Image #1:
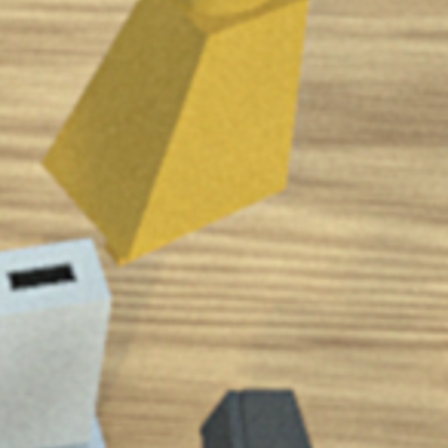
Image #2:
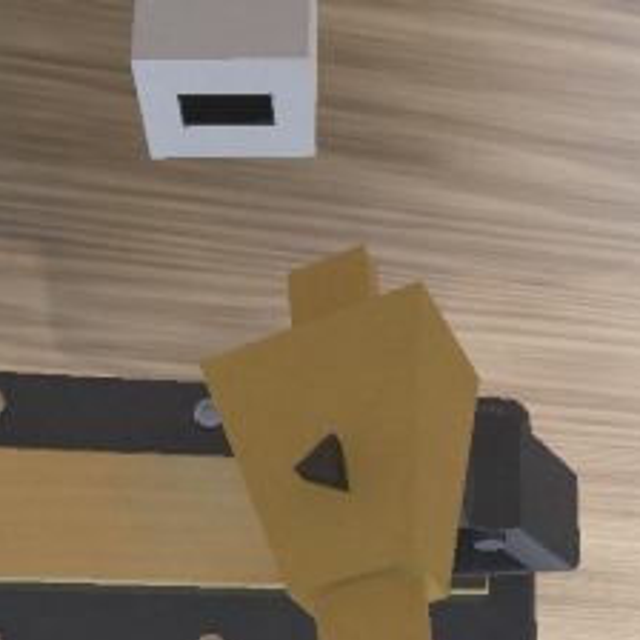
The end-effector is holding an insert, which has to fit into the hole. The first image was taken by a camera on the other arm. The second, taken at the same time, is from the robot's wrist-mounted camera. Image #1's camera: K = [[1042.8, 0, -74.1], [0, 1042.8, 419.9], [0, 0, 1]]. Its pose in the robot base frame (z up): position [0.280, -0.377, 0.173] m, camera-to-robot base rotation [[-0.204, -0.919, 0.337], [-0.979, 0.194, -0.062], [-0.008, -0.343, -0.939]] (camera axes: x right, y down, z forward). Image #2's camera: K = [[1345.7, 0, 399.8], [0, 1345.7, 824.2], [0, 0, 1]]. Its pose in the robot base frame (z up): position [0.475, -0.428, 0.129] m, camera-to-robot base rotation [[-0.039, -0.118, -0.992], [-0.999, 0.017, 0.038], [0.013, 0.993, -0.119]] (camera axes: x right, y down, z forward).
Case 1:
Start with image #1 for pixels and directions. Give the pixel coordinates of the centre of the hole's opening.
[41, 276]

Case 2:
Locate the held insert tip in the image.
[138, 247]

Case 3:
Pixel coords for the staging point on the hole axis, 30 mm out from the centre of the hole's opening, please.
[52, 110]

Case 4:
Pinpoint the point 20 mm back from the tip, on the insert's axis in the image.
[178, 131]

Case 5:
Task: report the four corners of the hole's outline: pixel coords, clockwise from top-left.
[7, 272], [70, 263], [75, 280], [12, 290]

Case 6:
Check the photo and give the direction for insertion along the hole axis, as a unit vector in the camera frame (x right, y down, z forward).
[0.05, 0.56, 0.83]

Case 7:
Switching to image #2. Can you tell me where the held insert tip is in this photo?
[330, 267]

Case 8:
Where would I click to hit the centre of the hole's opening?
[226, 110]

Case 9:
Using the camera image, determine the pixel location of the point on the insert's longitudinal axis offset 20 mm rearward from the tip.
[349, 430]

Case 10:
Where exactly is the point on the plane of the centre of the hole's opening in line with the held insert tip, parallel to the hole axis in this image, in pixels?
[331, 175]

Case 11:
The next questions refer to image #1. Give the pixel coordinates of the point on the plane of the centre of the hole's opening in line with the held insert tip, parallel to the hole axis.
[127, 310]

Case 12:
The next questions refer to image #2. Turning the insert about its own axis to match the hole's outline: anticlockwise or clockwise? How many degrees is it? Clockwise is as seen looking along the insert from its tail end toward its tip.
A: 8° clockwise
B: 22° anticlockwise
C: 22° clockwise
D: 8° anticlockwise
C

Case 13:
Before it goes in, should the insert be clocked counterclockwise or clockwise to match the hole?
clockwise

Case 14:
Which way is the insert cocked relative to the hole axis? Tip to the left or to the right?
Left

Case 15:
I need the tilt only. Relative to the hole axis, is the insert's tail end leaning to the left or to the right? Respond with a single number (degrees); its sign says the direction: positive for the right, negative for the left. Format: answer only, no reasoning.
6

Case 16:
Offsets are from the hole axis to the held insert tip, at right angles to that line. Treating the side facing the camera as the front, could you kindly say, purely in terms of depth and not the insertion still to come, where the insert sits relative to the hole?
Behind it

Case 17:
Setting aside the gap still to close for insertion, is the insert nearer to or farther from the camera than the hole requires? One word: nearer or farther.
farther

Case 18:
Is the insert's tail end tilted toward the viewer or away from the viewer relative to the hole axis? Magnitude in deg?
Away, 3°

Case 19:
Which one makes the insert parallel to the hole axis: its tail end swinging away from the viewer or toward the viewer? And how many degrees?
Toward, 3°

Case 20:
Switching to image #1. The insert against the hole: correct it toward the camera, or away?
away

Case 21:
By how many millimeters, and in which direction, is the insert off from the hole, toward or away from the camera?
4.7 mm toward the camera

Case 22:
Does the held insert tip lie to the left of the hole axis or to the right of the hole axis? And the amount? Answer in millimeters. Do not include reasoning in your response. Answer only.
Right, 12.6 mm
